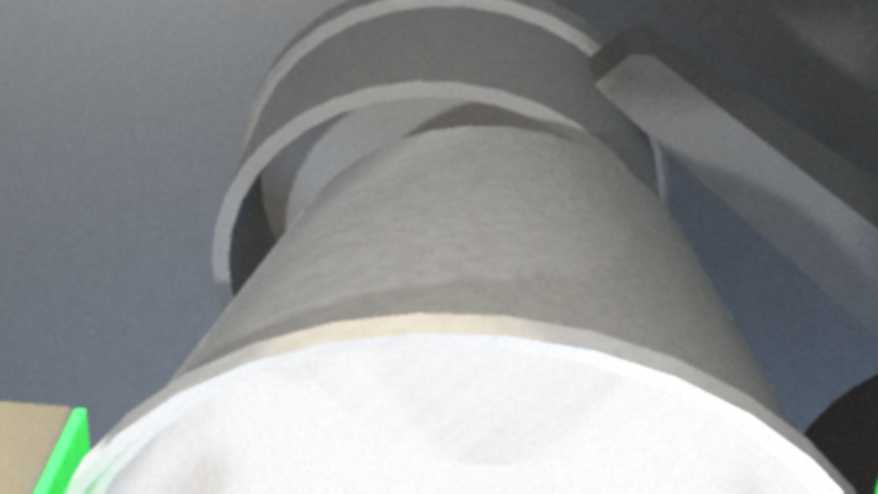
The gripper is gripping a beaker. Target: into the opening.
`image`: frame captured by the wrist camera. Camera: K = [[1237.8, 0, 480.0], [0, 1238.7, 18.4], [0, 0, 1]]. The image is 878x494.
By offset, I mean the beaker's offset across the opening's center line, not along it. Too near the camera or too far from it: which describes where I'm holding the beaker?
Too near the camera.

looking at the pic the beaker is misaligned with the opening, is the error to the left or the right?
to the right

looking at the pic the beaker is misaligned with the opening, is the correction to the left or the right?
to the left
